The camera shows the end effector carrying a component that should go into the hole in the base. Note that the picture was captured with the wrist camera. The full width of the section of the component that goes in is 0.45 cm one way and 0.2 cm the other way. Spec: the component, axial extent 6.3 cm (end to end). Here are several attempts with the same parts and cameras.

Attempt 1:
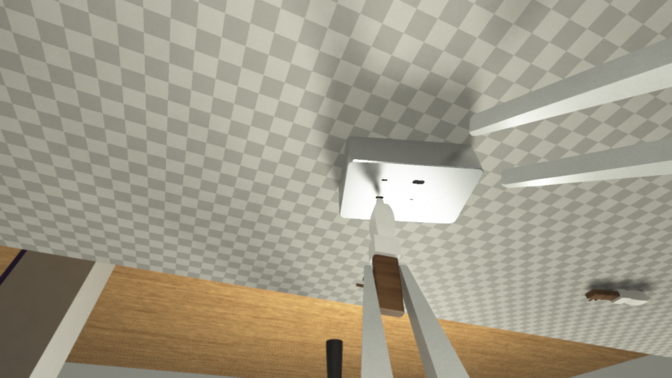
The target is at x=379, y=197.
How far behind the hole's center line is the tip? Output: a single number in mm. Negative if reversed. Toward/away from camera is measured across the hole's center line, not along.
0

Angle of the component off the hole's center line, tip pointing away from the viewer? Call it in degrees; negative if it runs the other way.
5.7

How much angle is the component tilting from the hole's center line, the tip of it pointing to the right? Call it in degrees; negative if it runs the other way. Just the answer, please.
2.0
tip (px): x=379, y=199

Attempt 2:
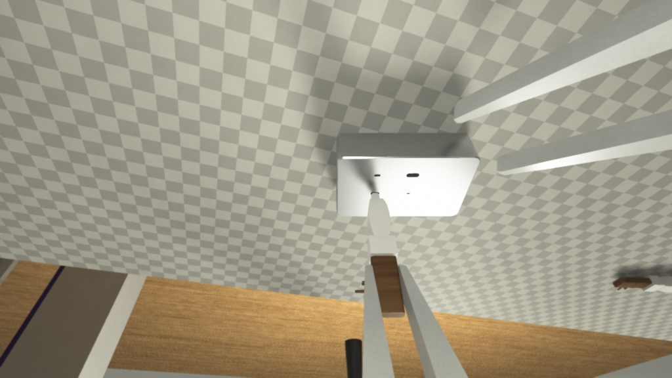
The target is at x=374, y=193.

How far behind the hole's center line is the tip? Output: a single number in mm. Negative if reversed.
0

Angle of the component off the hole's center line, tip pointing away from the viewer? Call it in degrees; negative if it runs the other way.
0.0

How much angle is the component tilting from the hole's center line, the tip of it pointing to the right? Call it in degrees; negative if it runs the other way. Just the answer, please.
0.0
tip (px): x=374, y=193

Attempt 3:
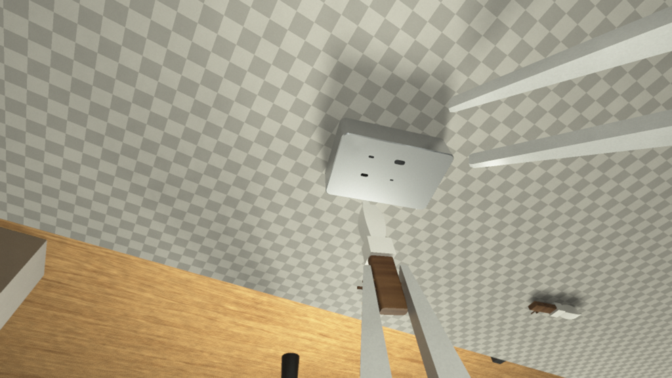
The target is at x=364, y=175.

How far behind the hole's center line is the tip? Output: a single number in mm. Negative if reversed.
-2

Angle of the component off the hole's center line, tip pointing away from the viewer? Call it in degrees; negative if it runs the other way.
-1.4

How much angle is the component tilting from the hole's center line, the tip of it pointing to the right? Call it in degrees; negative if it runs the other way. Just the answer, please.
-2.9
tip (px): x=365, y=201

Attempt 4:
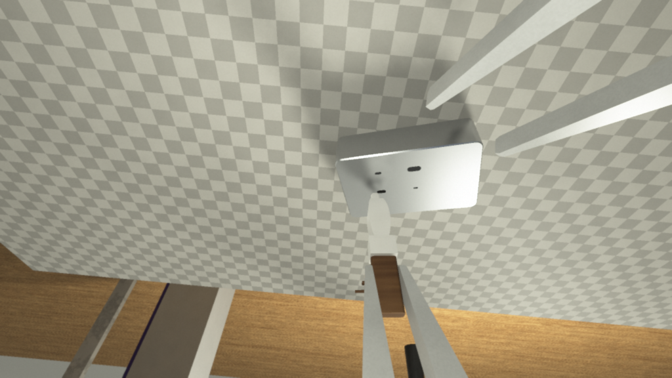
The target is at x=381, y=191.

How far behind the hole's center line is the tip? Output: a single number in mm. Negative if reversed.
0

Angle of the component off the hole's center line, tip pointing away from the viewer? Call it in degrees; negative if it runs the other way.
-1.6

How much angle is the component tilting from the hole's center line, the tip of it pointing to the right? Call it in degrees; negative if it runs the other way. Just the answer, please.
-4.2
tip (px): x=374, y=193

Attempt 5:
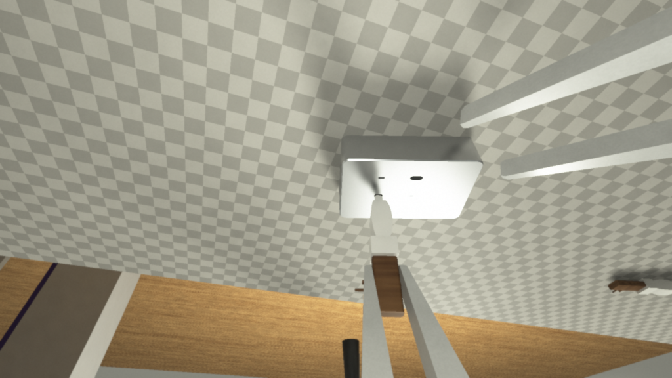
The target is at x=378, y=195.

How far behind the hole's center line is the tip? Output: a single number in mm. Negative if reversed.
0

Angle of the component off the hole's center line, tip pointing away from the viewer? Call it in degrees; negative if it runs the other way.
2.6

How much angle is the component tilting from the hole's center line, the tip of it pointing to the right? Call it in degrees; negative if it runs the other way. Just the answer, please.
1.6
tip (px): x=378, y=195

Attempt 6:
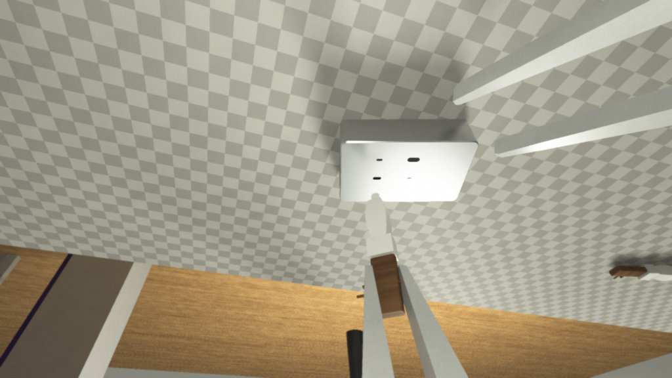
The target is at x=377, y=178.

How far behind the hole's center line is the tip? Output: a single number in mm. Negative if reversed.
1

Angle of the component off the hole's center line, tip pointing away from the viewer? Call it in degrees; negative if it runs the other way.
0.0

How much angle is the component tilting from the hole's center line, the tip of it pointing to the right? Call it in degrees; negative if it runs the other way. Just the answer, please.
0.0
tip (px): x=375, y=193

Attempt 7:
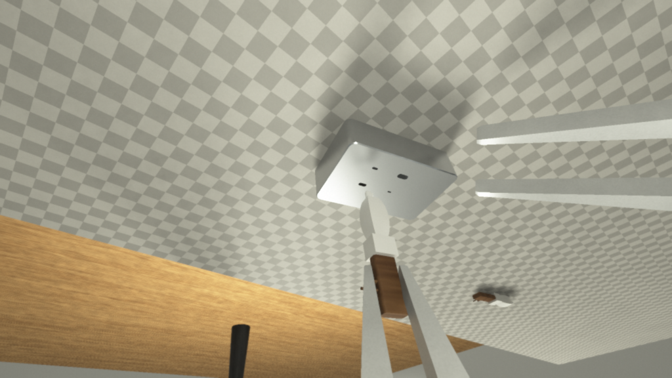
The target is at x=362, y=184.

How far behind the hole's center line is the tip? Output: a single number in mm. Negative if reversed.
-3

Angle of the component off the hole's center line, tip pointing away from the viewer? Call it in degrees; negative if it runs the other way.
0.0

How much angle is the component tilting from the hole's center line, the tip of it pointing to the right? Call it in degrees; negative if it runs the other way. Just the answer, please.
0.0
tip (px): x=368, y=191

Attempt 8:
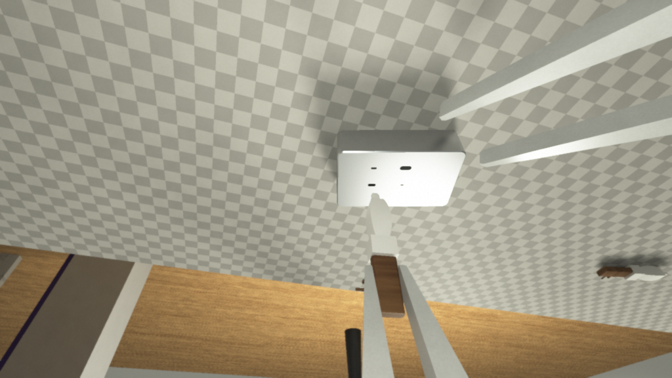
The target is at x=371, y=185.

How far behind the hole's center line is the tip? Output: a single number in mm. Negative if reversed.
-9

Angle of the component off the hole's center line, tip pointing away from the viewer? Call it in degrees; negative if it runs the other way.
0.0

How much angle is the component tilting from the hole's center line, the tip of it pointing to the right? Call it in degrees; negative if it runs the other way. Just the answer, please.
0.0
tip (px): x=375, y=193
